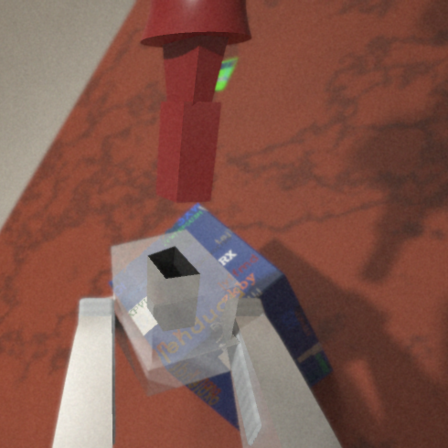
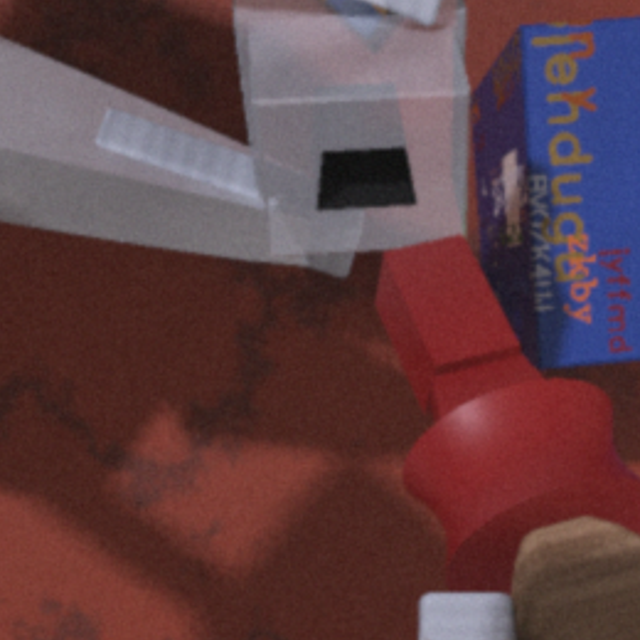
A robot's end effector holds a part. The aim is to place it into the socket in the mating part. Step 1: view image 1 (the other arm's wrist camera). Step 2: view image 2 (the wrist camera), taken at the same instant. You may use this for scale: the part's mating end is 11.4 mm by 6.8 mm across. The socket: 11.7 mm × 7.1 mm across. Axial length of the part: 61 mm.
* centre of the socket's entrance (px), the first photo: [171, 263]
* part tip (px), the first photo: [180, 198]
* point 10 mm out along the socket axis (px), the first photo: [174, 219]
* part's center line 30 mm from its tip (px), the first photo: [195, 16]
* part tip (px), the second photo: [422, 266]
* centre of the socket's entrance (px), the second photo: [365, 179]
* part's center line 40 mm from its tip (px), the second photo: [560, 553]
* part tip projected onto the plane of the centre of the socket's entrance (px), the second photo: [411, 207]
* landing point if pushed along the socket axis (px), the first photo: [177, 247]
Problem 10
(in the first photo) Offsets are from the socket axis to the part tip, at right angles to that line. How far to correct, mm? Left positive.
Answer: 1 mm
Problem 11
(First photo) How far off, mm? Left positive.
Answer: -1 mm
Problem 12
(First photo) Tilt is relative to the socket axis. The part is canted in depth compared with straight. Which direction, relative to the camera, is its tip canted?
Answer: Toward the camera
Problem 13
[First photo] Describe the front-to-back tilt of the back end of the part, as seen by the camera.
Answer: Leaning away from the camera
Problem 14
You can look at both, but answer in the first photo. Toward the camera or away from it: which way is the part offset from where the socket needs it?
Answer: Away
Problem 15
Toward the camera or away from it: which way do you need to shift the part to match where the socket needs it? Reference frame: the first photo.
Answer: Toward
